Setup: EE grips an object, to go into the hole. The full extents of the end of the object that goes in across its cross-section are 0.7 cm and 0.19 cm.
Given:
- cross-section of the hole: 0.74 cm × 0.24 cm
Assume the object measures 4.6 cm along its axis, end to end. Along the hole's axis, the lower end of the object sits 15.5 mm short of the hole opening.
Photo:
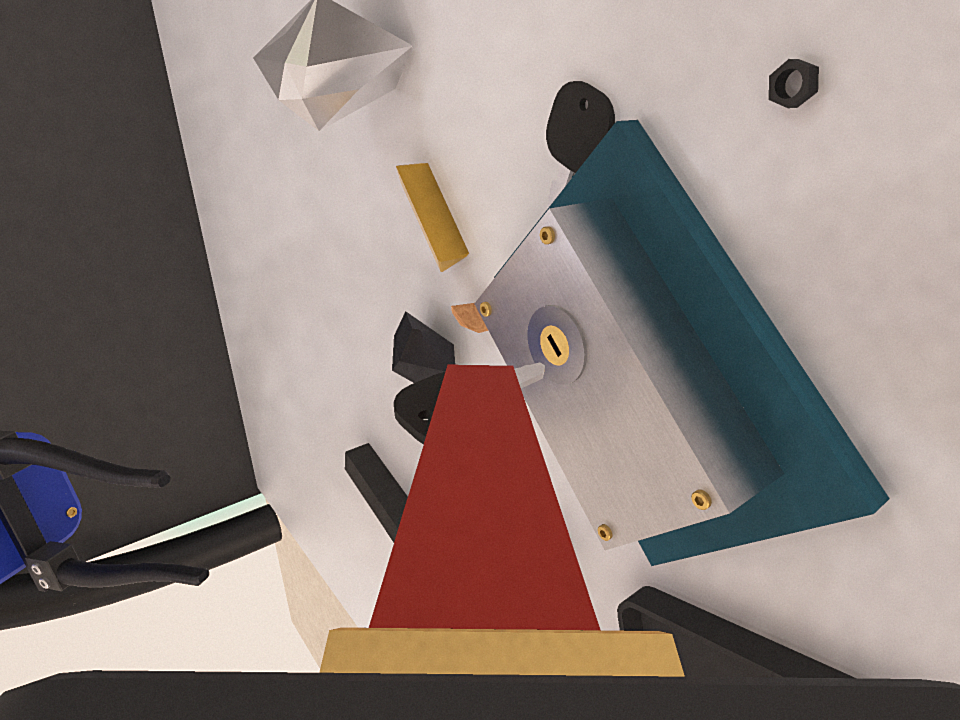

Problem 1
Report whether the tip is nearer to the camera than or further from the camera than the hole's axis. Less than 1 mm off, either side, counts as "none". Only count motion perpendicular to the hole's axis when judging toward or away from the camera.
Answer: nearer
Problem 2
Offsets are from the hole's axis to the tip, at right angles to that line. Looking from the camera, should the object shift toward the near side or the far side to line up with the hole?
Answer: Far side
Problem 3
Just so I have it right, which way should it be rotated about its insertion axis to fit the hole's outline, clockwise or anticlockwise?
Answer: Clockwise
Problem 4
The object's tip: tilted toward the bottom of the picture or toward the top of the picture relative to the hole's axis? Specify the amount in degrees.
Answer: 4° up
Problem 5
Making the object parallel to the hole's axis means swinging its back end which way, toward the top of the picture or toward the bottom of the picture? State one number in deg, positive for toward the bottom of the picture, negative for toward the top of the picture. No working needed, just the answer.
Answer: -4
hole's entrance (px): (554, 345)
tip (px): (542, 366)
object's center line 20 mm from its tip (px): (488, 391)
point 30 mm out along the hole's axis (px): (478, 371)
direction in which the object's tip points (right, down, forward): [0.78, -0.32, 0.54]
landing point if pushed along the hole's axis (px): (580, 352)
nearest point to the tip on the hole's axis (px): (517, 358)
